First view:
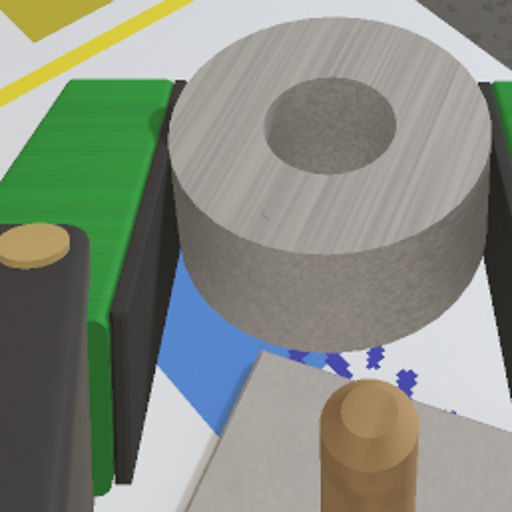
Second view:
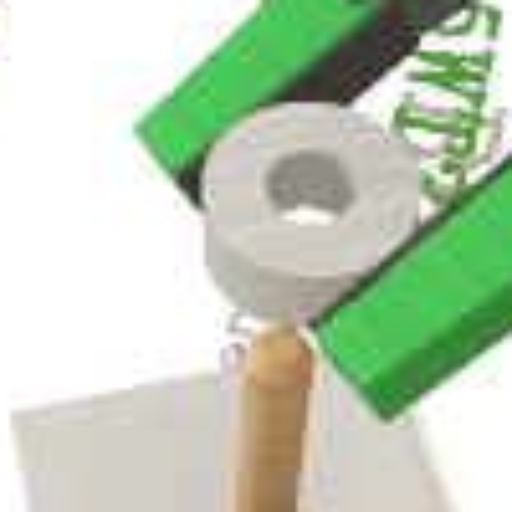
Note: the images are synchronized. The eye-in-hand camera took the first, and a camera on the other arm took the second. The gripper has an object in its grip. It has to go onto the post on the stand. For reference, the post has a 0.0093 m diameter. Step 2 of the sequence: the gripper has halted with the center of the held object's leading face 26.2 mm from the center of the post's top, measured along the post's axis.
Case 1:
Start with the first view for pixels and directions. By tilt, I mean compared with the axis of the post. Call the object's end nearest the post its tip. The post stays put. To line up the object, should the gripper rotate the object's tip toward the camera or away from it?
Rotate the tip 2° away from the camera.
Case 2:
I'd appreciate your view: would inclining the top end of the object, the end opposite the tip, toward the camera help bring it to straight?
Yes
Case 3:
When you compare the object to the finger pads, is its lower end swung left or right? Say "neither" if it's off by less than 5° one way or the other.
neither
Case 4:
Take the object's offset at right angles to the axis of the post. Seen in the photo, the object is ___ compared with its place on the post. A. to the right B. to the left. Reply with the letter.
B
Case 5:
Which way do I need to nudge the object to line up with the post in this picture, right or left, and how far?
Right, 3.2 mm
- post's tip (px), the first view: (369, 411)
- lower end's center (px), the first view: (333, 222)
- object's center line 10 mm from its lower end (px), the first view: (330, 134)
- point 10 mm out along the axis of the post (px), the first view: (370, 344)
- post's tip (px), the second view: (279, 347)
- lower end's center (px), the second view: (306, 243)
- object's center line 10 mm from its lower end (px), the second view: (311, 192)
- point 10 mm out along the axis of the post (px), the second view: (283, 303)
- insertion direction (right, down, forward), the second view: [-0.04, 0.64, 0.77]
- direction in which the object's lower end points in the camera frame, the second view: [-0.03, 0.61, 0.79]
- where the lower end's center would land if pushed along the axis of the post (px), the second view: (294, 364)
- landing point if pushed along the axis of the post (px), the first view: (335, 411)
